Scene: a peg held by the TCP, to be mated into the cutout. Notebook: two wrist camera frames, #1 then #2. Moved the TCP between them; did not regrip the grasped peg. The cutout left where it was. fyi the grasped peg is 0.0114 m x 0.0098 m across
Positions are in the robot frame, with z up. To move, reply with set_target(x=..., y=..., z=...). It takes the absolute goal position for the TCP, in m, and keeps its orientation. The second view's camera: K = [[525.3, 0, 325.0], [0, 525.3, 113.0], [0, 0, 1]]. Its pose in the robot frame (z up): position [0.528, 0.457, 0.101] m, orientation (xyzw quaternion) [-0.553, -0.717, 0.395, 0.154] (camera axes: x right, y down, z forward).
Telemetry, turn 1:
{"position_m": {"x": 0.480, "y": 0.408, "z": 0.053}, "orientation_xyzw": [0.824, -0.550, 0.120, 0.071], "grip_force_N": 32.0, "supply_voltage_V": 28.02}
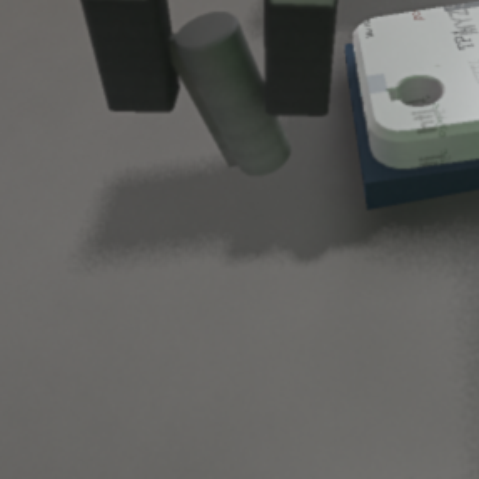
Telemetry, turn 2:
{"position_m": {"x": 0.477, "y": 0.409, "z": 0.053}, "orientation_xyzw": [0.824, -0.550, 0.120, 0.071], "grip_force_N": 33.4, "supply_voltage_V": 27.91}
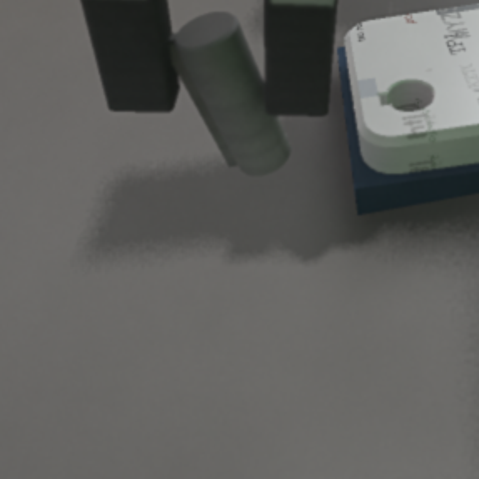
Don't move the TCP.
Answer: set_target(x=0.477, y=0.409, z=0.053)
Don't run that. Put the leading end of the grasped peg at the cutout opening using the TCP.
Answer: set_target(x=0.437, y=0.423, z=0.034)
